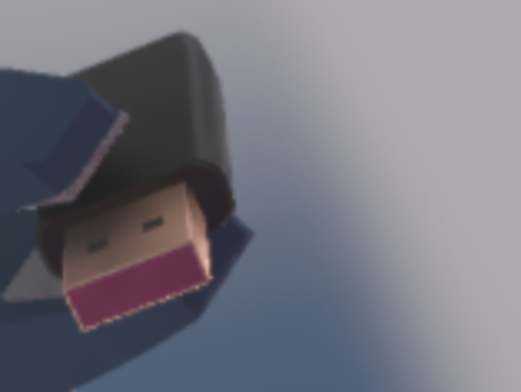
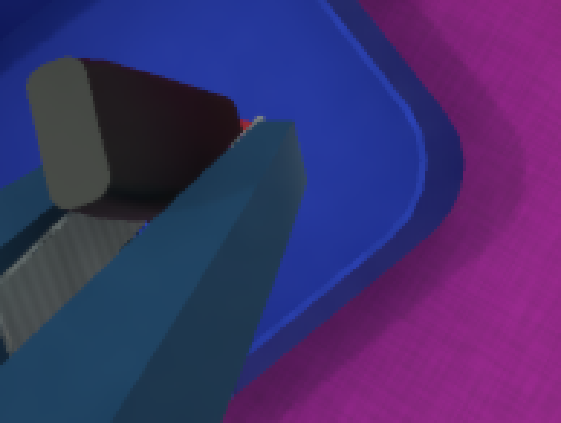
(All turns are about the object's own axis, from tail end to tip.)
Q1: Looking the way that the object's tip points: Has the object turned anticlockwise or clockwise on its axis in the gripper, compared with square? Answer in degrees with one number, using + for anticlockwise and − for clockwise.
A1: 23
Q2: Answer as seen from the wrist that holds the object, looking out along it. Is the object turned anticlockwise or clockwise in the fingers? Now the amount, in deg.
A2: Anticlockwise, 23°
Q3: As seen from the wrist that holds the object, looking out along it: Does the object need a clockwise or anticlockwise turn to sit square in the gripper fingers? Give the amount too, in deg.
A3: Clockwise, 23°
